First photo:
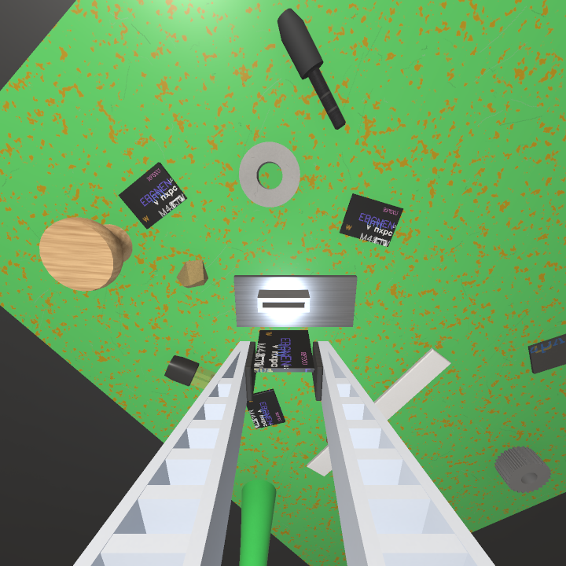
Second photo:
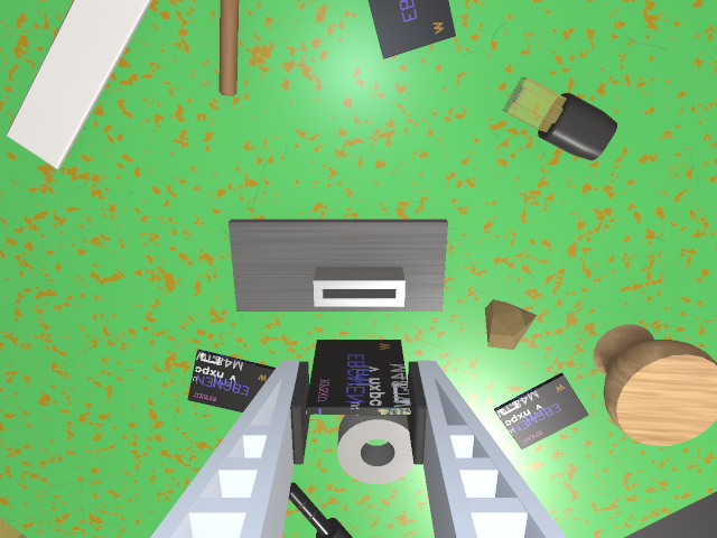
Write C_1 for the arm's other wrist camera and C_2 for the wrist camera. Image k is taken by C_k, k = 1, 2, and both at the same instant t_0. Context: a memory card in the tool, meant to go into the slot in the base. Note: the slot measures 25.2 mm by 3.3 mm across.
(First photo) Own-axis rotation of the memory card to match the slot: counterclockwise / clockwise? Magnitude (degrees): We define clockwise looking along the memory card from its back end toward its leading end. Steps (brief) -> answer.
Across its leading end, its midline runs from x=259, y=331 to x=307, y=331
Matched to the slot, that would run from x=259, y=331 to x=307, y=331
So it's rolled about 0°
=> 0°
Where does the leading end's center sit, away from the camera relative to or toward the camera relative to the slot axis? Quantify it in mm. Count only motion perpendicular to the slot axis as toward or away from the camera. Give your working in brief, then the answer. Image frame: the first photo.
The first photo: leading end at x=283, y=331, slot at x=283, y=305
The second photo: leading end at x=358, y=342, slot at x=359, y=294
Let g be the gap along the axis, d the offset away from the first photo's camera, and s the offset to the right in the first photo
s ≈ 0.2 mm
In the first photo it looks 13.2 mm out along the axis: 0.39 g + 0.92 d = 13.2
In the second photo it looks 13.9 mm out along the axis: 0.41 g - 0.91 d - 0.01 s = 13.9
Solving: g = 33.9 mm, d = 0.0 mm
=> 0.0 mm
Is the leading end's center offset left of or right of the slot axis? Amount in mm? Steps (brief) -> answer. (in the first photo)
Leading end at x=283, y=331, slot at x=283, y=305
Gap along the axis ≈ 33.8 mm
Pushed straight in, it lands at x=283, y=305
Its miss has a component of 0.3 px right
Scale that way ≈ 1.65 px/mm
Offset = 0.3 / 1.65 = 0.2 mm
=> 0.2 mm right
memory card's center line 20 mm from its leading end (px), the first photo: x=284, y=353
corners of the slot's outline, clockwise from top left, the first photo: x=262, y=302, x=304, y=302, x=304, y=307, x=262, y=307
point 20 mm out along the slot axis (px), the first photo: x=283, y=319
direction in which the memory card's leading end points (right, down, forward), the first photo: [0.00, -0.34, 0.94]
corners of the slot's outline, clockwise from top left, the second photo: x=322, y=289, x=395, y=289, x=395, y=298, x=323, y=298
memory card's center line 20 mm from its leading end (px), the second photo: x=358, y=382
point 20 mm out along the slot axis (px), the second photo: x=359, y=320
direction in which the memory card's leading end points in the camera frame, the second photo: [0.00, -0.36, 0.93]
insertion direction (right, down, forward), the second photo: [0.00, -0.36, 0.93]
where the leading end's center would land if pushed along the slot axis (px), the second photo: x=358, y=294
